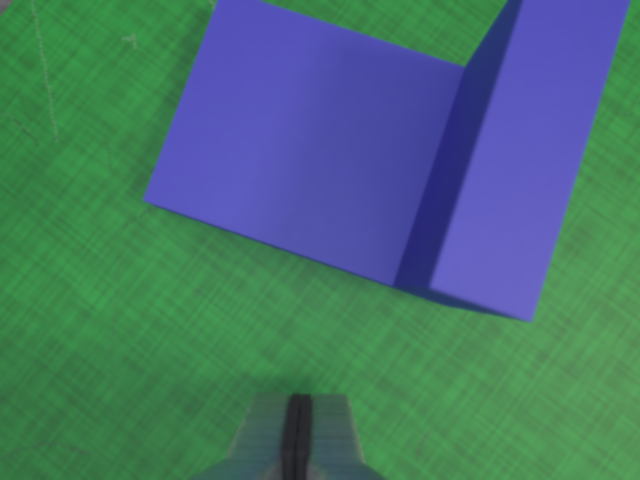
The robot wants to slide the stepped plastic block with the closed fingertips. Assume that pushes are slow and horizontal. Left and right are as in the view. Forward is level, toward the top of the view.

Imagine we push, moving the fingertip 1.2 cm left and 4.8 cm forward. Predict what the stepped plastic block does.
It slides, and turns clockwise by about 25° (seen from above).
